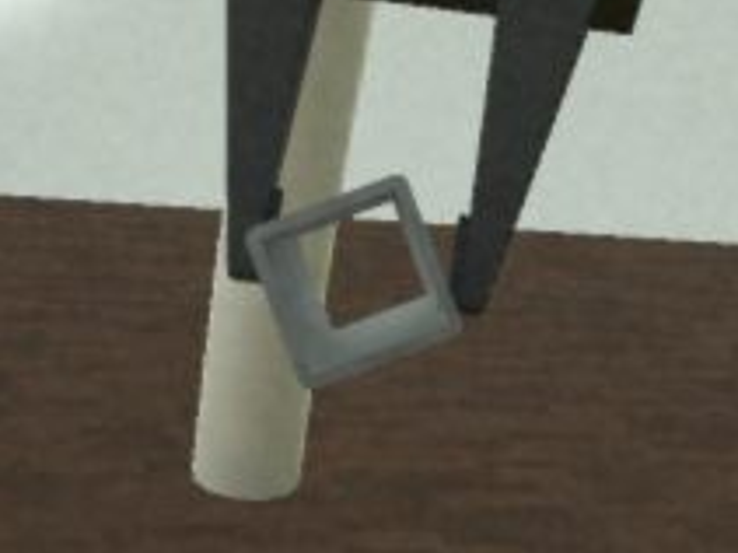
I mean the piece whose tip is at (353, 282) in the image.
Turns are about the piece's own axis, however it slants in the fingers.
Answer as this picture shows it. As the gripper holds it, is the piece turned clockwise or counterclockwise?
Counterclockwise
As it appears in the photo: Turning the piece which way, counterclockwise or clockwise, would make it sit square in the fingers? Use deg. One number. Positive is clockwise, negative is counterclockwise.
29
